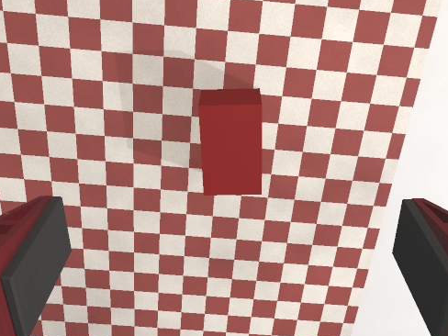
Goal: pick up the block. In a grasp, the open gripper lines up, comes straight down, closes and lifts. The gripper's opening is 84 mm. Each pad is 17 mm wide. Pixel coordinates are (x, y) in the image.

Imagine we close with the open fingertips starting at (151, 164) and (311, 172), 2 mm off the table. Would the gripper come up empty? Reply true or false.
false
